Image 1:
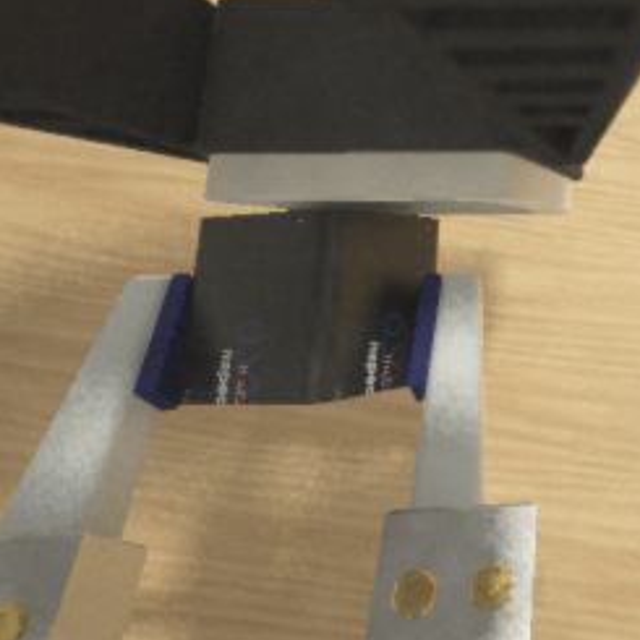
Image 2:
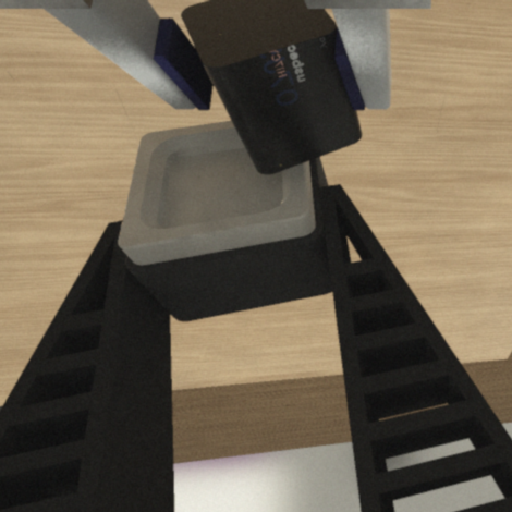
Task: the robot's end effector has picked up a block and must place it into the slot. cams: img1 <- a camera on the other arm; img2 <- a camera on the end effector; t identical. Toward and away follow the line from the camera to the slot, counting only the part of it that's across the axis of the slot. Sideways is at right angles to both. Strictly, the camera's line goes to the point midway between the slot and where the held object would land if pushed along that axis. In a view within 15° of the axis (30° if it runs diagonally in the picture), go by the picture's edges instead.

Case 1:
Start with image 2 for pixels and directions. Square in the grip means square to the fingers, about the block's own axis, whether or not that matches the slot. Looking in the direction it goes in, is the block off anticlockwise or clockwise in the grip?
anticlockwise
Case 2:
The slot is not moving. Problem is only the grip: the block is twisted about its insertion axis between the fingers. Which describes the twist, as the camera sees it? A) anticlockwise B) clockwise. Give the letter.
A
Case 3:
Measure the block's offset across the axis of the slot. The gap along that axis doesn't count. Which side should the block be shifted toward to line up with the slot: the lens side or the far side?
the lens side
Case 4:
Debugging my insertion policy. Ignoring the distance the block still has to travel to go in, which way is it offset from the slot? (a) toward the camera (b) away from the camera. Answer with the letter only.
b
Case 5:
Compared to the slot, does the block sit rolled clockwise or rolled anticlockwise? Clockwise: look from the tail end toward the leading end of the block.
anticlockwise
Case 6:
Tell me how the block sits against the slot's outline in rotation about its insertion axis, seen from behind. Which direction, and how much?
Counterclockwise, 15 degrees
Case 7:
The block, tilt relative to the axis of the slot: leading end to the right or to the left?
right
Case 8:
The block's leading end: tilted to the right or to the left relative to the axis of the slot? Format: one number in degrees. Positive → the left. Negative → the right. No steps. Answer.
-2
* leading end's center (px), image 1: (327, 218)
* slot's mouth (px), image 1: (413, 208)
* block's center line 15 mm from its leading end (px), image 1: (317, 326)
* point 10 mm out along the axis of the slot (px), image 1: (407, 286)
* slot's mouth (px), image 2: (218, 171)
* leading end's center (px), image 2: (297, 127)
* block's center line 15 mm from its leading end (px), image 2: (273, 63)
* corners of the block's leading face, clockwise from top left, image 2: (231, 116), (328, 83), (367, 139), (260, 179)
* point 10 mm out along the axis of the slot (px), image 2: (196, 130)
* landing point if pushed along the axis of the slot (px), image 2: (298, 130)
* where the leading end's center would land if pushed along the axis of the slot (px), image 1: (328, 213)
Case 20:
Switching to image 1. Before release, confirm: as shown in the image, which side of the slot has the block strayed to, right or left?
Left
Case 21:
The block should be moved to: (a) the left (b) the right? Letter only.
b
